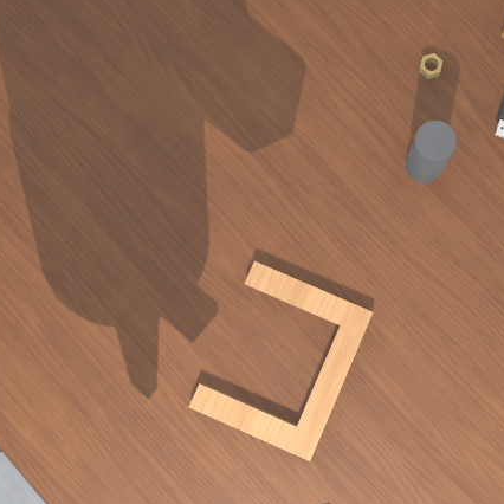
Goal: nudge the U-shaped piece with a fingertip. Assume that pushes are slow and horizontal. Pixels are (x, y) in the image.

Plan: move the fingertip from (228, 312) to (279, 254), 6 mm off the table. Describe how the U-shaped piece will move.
It slides, and turns clockwise by about 20° (seen from above).
